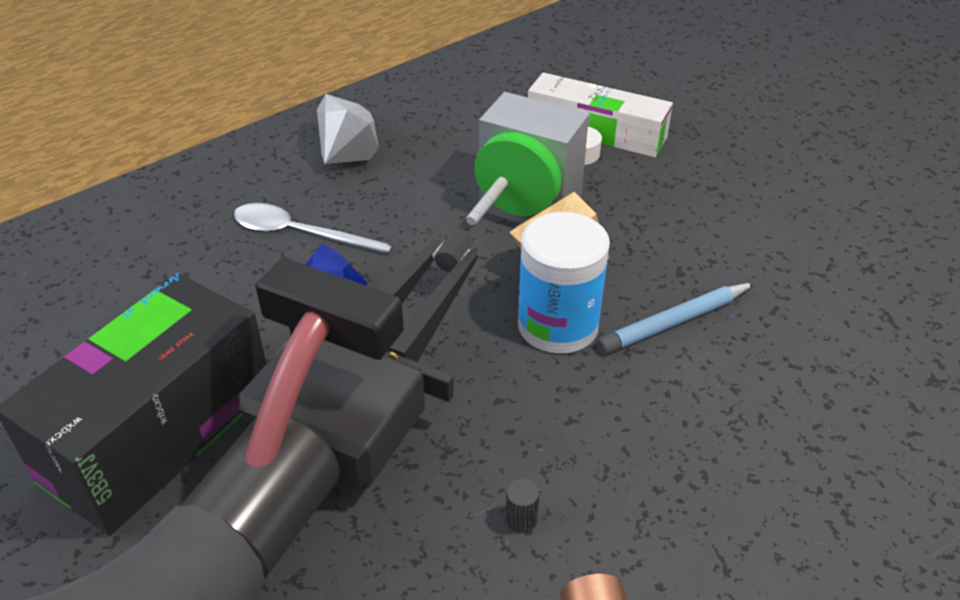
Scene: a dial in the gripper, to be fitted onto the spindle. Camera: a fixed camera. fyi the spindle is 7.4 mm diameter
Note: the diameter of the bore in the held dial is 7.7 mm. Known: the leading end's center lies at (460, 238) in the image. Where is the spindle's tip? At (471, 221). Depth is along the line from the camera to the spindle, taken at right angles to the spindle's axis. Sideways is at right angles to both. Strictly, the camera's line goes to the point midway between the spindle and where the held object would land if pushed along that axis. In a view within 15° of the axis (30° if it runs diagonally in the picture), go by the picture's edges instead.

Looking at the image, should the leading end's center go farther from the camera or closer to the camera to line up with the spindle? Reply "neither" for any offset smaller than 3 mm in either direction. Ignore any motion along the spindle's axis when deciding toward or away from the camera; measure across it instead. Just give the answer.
Closer

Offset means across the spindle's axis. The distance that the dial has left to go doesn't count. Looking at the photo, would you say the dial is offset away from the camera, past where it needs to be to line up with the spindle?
Yes

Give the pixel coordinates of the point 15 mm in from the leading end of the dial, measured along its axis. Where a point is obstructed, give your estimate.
(451, 253)

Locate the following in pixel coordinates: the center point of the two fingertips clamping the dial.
(456, 248)

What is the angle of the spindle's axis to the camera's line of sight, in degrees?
45.5

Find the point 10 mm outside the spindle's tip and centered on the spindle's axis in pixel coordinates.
(463, 230)

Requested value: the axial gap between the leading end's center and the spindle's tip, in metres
0.0134

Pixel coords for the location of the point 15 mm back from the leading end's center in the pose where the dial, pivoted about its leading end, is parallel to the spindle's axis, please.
(449, 252)

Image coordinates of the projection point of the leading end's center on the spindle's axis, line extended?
(461, 233)
